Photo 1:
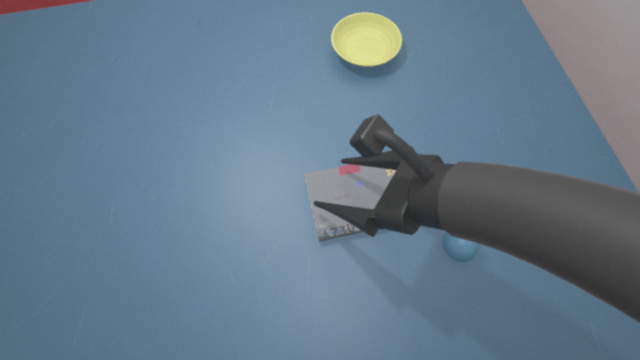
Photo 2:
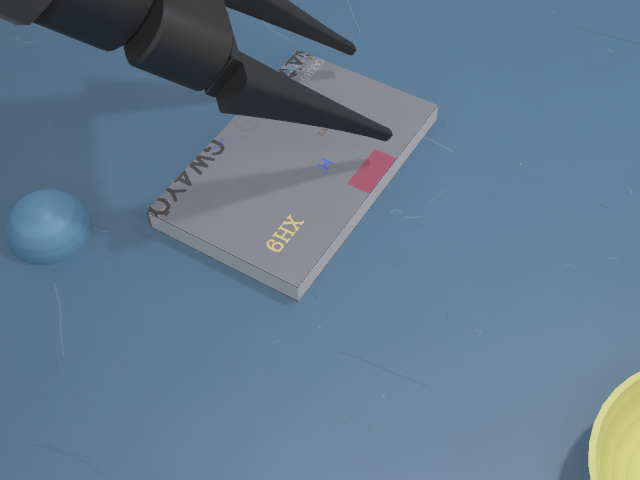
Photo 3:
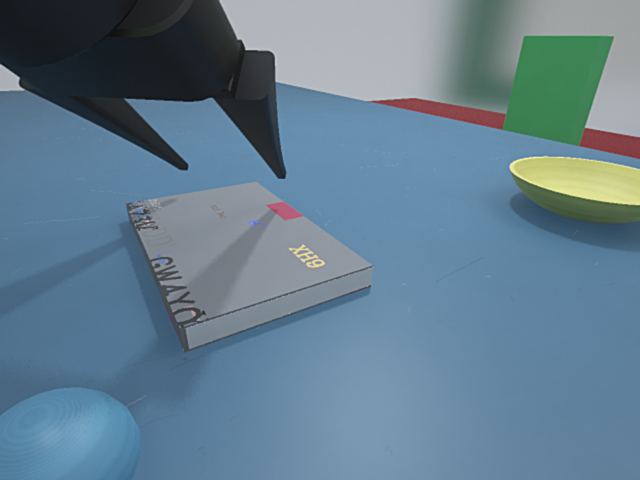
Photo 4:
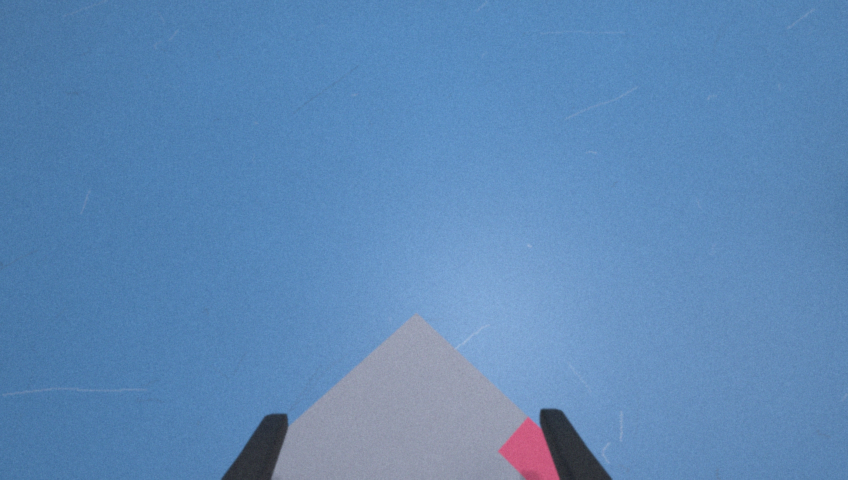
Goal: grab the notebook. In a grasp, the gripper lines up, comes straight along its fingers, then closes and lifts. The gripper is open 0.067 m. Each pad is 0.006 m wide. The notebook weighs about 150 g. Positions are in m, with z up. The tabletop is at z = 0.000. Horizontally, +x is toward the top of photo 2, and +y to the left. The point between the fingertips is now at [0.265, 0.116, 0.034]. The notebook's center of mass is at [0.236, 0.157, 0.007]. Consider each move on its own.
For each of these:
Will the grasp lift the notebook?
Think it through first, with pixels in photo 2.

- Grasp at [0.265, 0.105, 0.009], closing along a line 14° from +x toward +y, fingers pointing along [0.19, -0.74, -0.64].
Open fingertips: [371, 84] and [405, 163]
Their height above the table: 0.009 m
Way in: a finger hits the notebook at [391, 162].
Answer: No.

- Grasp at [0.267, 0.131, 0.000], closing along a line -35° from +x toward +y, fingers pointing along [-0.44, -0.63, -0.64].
Open fingertips: [310, 166] and [374, 98]
Their height above the table: 0.000 m
Way in: a finger hits the notebook at [282, 138].
Answer: No.
